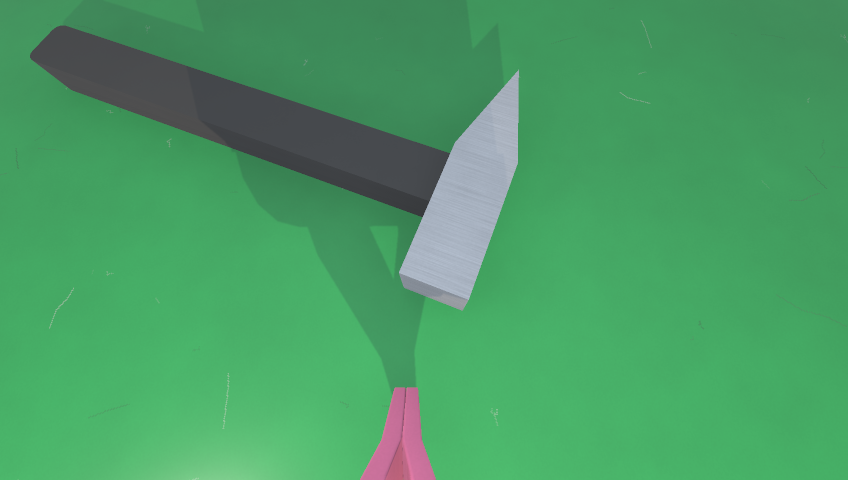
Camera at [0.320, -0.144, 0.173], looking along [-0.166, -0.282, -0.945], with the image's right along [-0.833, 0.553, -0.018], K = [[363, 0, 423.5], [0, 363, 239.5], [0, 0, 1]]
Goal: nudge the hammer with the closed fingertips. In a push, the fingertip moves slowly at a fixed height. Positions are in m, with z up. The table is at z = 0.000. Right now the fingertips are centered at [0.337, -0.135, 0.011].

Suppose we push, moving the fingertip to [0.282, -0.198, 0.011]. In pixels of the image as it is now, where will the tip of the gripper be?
[432, 220]

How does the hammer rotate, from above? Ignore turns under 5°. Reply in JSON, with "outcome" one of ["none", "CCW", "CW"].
{"outcome": "none"}

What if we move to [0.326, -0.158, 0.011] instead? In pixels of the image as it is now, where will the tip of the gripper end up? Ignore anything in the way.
[401, 344]

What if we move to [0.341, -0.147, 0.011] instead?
[385, 387]
